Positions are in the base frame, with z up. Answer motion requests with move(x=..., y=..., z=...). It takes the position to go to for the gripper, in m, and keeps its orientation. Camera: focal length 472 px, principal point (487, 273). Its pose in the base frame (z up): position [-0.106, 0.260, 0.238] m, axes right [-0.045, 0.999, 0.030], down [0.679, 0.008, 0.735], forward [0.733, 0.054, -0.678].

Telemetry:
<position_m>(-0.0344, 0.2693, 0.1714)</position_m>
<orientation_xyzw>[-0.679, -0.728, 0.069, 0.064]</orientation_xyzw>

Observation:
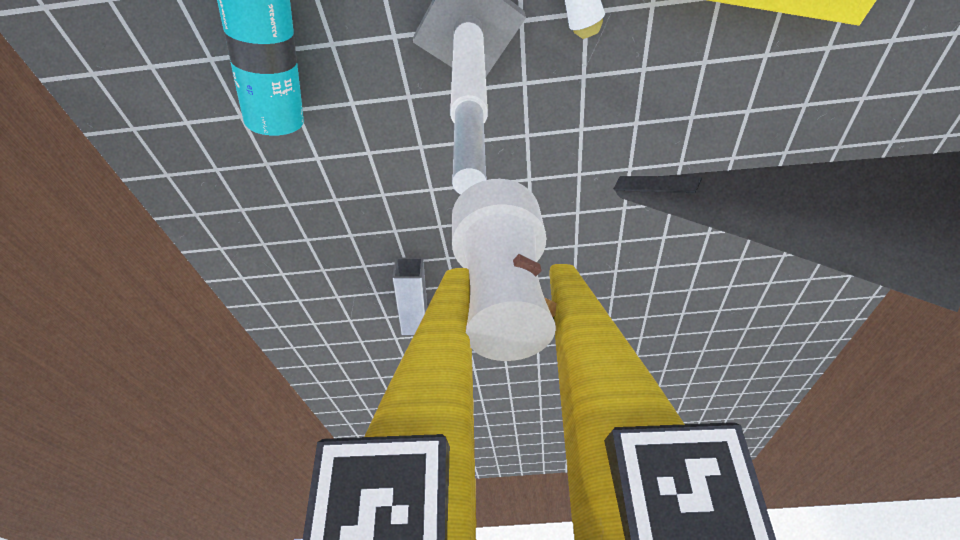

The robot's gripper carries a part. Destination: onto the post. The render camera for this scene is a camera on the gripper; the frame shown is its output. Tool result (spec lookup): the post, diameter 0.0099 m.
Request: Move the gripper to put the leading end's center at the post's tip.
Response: move(x=-0.0234, y=0.2634, z=0.1435)
